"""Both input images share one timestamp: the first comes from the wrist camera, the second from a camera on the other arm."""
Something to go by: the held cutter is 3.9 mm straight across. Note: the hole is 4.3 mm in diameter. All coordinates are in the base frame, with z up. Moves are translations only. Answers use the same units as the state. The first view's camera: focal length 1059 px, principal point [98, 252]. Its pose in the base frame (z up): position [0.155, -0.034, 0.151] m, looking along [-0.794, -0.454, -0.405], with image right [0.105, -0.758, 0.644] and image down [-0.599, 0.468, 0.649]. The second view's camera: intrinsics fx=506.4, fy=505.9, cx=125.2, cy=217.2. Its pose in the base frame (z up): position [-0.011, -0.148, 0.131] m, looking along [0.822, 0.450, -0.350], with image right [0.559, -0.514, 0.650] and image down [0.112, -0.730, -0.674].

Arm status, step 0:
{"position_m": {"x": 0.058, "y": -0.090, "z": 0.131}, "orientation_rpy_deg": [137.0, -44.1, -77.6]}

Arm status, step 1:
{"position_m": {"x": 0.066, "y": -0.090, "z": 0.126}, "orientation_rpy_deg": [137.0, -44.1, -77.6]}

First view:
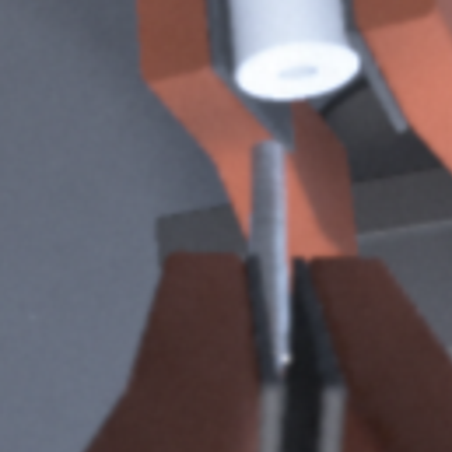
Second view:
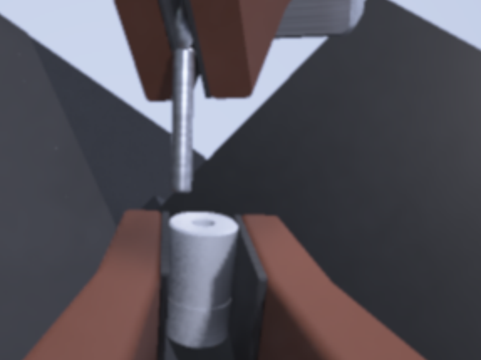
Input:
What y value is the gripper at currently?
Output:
-0.090 m
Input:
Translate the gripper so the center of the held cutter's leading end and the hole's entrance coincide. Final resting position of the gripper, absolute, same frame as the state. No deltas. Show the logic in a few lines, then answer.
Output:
Now at {"x": 0.066, "y": -0.090, "z": 0.126}
Move by {"x": 0.007, "y": -0.005, "z": -0.002}
x: 0.066 + 0.007 = 0.073
y: -0.090 - 0.005 = -0.095
z: 0.126 - 0.002 = 0.124
Answer: {"x": 0.073, "y": -0.095, "z": 0.124}
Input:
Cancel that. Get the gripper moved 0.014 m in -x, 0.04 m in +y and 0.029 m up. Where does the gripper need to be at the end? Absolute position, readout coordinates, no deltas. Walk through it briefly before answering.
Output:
Now at {"x": 0.066, "y": -0.090, "z": 0.126}
Move by {"x": -0.014, "y": 0.040, "z": 0.029}
x: 0.066 - 0.014 = 0.052
y: -0.090 + 0.040 = -0.050
z: 0.126 + 0.029 = 0.155
Answer: {"x": 0.052, "y": -0.050, "z": 0.155}
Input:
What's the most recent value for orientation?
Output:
[137.0, -44.1, -77.6]
